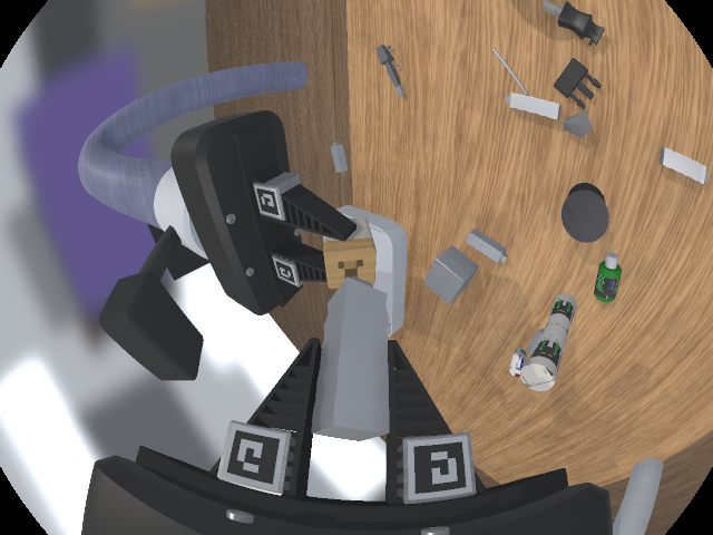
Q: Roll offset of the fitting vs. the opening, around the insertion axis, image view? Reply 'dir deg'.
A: cw 30

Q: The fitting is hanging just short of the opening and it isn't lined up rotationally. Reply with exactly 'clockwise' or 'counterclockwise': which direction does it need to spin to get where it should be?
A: counterclockwise

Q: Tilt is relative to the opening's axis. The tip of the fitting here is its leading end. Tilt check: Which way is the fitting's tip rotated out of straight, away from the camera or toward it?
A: The tip is rotated 2° away from the camera.

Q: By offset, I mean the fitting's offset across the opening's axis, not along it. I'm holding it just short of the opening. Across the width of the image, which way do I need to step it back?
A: To the left.

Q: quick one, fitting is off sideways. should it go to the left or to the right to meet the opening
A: to the left

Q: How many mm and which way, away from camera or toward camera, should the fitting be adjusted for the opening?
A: 1.6 mm toward the camera.

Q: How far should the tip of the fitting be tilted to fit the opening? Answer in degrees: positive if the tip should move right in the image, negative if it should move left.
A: -9°

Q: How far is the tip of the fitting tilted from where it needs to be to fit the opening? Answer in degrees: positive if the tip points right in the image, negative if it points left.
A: +9°
